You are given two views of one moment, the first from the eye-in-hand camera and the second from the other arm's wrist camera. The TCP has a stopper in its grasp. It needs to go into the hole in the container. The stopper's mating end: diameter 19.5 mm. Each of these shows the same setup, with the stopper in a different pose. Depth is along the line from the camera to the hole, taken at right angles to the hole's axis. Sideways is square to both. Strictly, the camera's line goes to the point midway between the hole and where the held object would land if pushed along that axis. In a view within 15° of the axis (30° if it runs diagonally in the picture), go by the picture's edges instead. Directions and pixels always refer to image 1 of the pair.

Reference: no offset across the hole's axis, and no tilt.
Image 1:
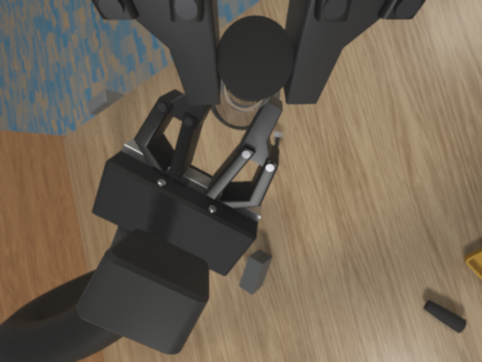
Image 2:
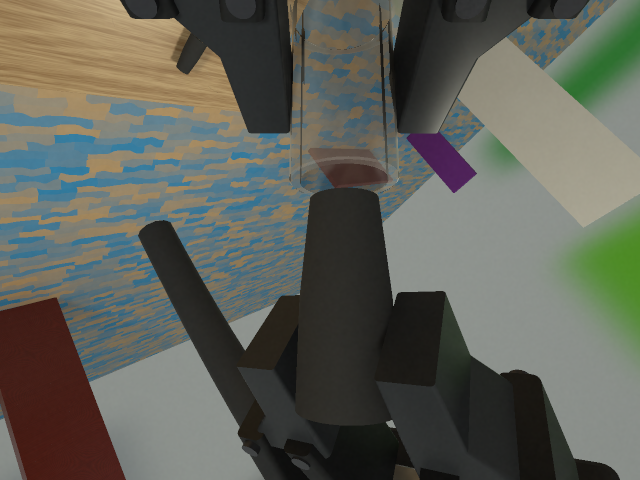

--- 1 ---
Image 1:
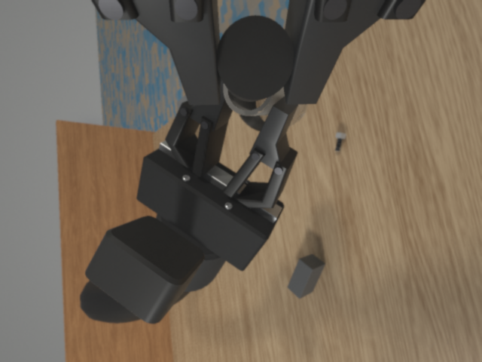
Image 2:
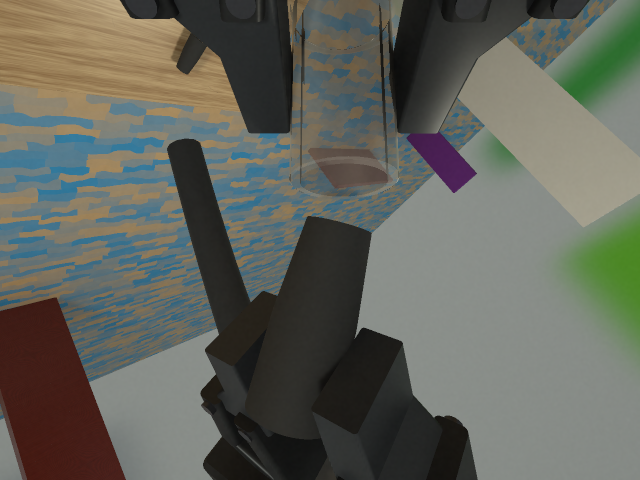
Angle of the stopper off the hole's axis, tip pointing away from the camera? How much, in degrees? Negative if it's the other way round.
16
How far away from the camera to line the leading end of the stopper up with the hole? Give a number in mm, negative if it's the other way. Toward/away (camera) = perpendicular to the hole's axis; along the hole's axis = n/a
1.4
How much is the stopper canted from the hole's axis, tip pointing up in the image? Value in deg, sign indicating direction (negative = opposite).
-7
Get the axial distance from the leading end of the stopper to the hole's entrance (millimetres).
9.3

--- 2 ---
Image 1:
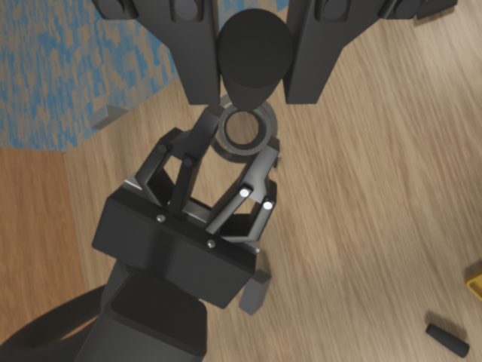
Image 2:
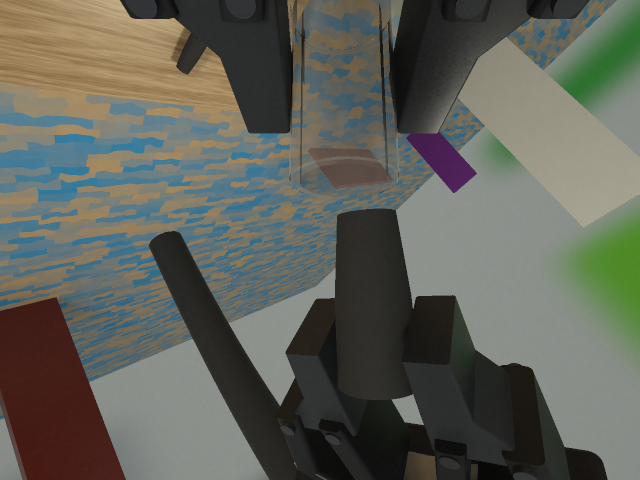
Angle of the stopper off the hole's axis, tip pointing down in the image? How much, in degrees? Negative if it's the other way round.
8
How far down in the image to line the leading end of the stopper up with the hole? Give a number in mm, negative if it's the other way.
14.8
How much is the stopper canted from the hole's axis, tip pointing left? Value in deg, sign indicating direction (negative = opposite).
0
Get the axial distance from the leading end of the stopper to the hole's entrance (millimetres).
3.6
